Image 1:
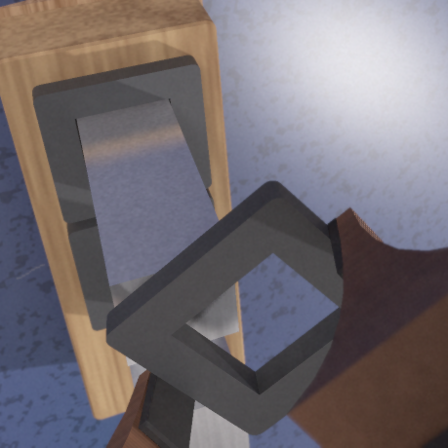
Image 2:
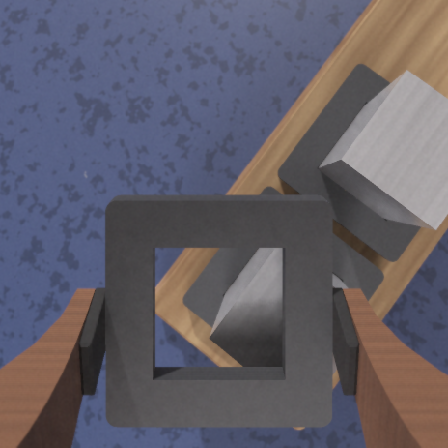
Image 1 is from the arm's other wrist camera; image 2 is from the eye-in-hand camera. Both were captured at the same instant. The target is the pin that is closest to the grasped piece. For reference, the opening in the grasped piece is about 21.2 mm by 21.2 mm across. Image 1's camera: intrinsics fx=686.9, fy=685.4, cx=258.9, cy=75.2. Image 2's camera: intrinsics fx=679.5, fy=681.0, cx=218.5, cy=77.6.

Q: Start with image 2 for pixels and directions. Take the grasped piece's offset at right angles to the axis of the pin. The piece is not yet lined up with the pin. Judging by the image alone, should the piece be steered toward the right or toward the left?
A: Toward the right
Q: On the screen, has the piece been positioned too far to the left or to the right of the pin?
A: It has been positioned too far to the left.
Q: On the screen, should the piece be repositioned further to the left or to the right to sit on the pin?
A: It should be repositioned further to the right.
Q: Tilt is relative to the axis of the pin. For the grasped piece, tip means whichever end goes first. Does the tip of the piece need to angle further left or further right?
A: Further right
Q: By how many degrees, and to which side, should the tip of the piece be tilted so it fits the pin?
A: 3.6° to the right
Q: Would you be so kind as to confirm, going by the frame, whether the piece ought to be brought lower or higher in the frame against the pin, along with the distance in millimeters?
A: Lower, 5.1 mm
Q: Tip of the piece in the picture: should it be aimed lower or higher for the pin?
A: lower
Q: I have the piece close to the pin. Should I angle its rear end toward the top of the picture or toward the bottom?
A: Top
